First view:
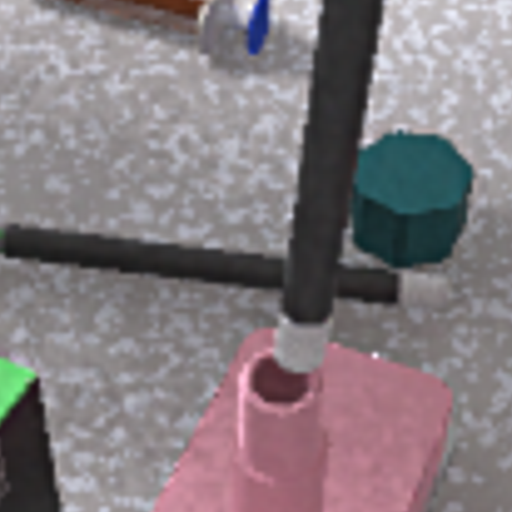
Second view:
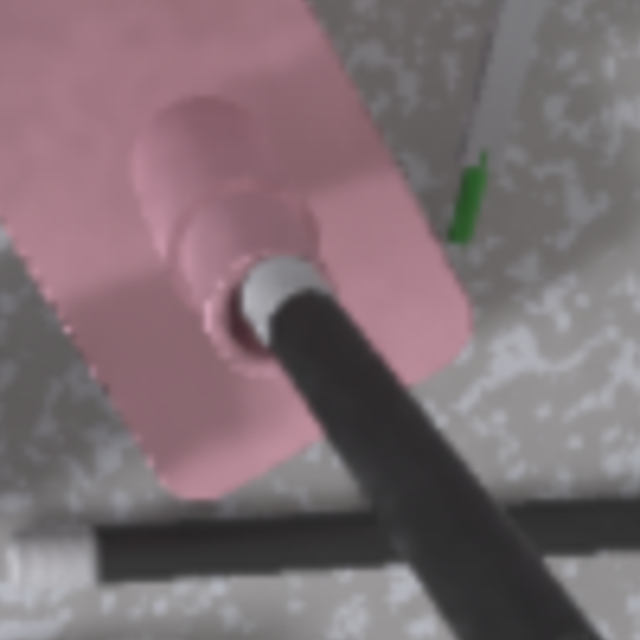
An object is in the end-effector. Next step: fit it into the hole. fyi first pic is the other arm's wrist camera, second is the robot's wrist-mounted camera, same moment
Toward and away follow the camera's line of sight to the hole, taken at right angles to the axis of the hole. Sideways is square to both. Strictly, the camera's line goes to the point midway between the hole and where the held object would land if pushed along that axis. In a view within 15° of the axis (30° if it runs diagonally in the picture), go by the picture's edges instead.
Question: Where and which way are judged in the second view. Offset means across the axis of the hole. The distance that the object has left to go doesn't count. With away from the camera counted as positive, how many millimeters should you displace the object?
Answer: 3.9 mm

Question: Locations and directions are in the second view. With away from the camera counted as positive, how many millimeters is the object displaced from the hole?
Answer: -3.9 mm

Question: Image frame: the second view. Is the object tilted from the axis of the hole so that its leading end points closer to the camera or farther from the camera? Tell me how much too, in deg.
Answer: 3° farther

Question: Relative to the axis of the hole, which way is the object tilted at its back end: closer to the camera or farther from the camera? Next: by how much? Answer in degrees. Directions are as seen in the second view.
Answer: 3° closer

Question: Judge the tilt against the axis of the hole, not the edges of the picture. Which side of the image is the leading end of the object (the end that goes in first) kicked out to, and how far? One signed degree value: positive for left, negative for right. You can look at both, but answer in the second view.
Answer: 3°

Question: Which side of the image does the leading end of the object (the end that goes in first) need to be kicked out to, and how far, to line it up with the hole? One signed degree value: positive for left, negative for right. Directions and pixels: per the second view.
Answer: -3°
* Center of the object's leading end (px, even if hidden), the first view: (298, 357)
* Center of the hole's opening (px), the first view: (281, 379)
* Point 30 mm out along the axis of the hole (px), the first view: (285, 274)
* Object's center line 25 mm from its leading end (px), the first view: (312, 267)
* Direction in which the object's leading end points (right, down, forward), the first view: [-0.09, 0.62, 0.78]
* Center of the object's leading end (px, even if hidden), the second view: (280, 292)
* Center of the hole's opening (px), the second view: (275, 314)
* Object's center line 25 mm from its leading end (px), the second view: (330, 361)
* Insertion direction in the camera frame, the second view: [-0.21, -0.25, 0.95]
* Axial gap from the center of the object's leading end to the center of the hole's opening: 3.4 mm
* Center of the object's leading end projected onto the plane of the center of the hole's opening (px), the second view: (275, 281)
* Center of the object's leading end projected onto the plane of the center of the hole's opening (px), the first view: (298, 368)
